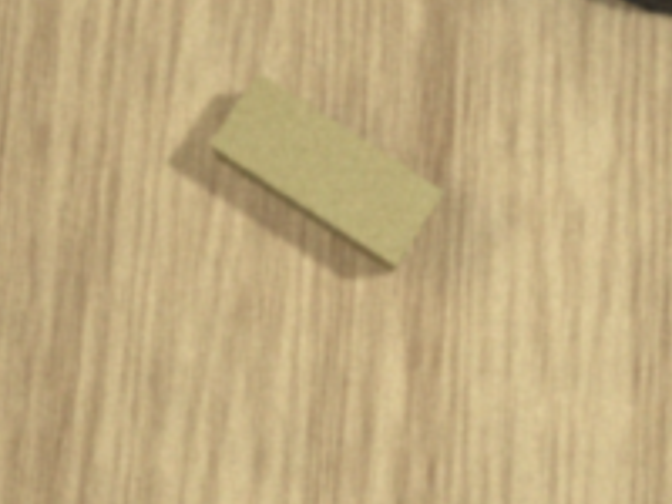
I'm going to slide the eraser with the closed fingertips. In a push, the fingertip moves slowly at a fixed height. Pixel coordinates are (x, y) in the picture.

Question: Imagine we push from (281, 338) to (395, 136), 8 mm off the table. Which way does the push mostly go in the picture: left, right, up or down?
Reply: up

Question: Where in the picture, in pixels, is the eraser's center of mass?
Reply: (326, 174)

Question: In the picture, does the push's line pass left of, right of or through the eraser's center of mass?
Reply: Right of it

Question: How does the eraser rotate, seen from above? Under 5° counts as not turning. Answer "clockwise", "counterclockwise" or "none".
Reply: counterclockwise
